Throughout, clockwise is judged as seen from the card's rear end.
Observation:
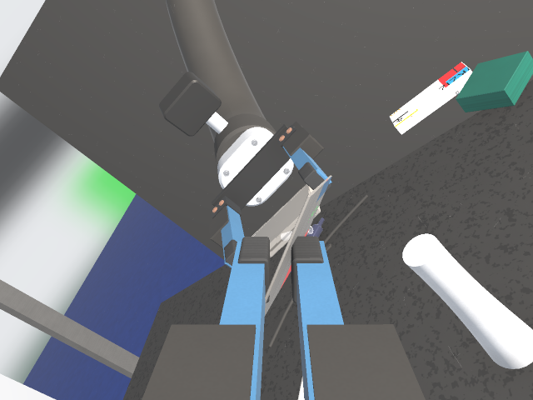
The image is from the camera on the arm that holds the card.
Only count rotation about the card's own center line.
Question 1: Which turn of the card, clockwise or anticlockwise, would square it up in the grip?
Anticlockwise
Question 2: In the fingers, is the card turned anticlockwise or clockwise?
Clockwise
